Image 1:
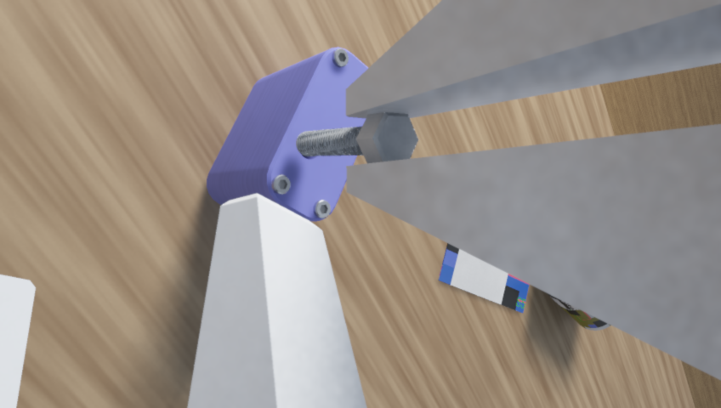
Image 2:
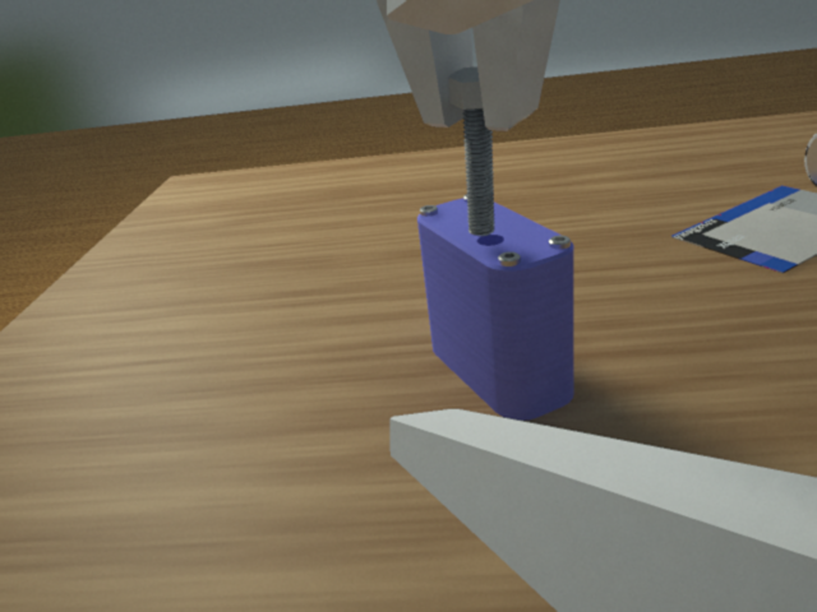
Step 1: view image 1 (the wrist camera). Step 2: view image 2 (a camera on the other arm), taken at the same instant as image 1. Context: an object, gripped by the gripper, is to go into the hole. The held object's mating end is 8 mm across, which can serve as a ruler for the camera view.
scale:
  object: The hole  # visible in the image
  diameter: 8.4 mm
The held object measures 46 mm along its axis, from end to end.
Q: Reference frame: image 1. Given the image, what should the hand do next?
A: Tilt the object's rear end 3.0° up in the image and 3.2° away from the camera, pivoting on its tip. Move the object 1.1 mm down in the image and 4.0 mm away from the camera. Then guide it straight in.
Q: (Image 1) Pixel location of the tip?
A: (306, 143)
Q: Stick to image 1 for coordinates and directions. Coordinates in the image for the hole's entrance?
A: (309, 146)
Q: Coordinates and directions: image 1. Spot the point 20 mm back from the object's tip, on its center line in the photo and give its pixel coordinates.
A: (340, 142)
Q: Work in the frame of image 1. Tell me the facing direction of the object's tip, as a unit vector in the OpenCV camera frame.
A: [-0.57, -0.07, 0.82]
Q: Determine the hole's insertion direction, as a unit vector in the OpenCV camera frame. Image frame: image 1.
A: [-0.61, -0.01, 0.79]
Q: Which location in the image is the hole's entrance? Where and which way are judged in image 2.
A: (490, 240)
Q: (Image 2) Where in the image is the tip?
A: (481, 230)
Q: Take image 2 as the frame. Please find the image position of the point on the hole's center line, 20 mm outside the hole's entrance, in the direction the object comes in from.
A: (486, 176)
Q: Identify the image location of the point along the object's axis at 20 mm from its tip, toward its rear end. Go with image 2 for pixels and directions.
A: (479, 166)
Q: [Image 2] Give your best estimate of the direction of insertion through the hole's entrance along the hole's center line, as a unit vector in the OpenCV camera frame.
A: [0.12, 0.87, 0.48]
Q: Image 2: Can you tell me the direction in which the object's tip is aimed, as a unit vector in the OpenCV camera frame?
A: [0.09, 0.83, 0.54]
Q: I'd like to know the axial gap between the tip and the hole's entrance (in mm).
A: 4.7
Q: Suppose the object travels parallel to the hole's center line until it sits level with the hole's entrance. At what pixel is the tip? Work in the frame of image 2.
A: (482, 245)
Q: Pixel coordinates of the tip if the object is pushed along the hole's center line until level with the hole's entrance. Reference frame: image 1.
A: (298, 145)
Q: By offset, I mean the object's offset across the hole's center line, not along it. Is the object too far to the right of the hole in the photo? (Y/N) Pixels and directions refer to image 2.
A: N
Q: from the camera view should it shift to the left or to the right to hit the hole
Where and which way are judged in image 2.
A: to the right
